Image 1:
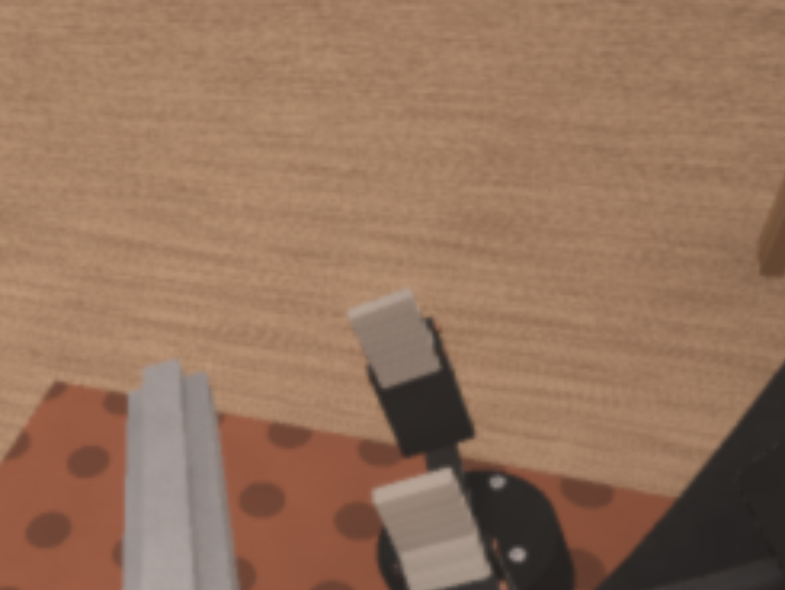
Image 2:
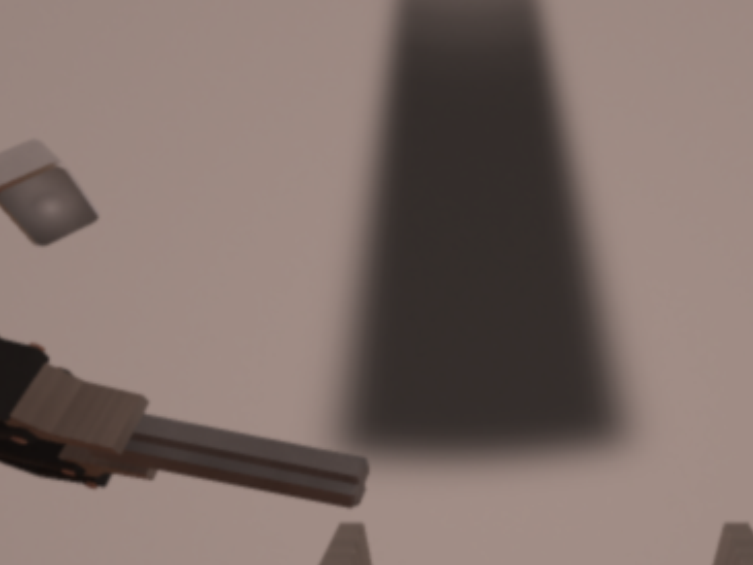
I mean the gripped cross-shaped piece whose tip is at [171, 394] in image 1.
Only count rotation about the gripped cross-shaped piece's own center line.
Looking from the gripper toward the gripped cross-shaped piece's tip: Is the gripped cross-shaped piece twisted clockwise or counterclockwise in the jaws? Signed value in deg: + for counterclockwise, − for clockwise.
17
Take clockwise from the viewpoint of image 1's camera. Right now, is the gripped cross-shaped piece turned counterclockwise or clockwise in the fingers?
counterclockwise
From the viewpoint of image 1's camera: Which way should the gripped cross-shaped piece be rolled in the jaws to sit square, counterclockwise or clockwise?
clockwise
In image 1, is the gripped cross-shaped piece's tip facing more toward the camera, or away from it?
away
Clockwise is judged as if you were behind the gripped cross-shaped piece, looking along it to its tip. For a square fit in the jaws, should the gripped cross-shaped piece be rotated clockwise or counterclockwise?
clockwise
